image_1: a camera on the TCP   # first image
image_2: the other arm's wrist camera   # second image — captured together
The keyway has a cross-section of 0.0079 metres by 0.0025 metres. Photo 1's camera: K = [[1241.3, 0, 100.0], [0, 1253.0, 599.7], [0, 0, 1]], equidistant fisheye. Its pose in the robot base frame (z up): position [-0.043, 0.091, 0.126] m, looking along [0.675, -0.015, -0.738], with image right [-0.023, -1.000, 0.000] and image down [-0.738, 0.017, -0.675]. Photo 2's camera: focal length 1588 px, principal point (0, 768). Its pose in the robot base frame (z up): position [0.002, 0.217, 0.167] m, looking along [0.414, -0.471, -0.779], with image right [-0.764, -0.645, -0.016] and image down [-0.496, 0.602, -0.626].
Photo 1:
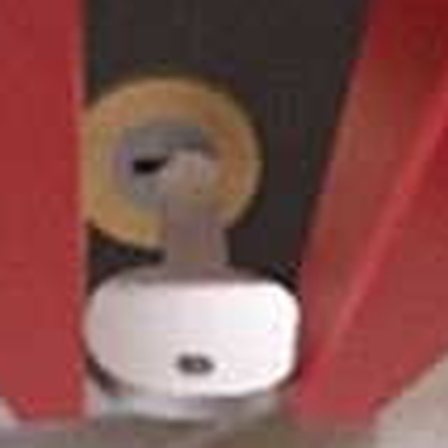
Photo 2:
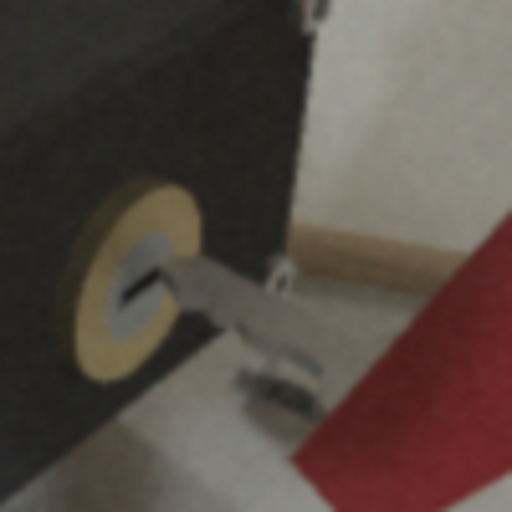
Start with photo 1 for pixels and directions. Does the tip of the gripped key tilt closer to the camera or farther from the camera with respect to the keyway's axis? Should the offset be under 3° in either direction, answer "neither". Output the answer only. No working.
neither
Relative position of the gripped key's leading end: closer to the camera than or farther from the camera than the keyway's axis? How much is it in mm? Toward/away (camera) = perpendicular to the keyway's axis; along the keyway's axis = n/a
Closer, 1.5 mm
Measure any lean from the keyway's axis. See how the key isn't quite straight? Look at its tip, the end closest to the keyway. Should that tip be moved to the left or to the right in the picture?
Left
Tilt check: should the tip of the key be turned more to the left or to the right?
left
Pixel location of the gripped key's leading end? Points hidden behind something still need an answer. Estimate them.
(186, 159)
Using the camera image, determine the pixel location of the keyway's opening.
(163, 166)
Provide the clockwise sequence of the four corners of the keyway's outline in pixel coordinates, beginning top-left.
(131, 157), (195, 158), (194, 175), (131, 174)
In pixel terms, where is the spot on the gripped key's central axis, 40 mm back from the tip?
(193, 356)
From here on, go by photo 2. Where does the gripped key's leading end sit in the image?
(164, 268)
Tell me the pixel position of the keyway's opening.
(139, 286)
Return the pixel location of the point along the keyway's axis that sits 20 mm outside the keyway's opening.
(274, 352)
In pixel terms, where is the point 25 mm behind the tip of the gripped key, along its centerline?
(331, 358)
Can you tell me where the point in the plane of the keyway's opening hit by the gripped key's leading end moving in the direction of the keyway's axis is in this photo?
(154, 263)
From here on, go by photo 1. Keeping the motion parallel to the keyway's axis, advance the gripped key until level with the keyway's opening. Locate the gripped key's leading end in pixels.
(185, 153)
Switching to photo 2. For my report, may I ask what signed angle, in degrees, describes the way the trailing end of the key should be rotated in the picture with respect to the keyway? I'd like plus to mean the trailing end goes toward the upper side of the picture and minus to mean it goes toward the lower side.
+3°
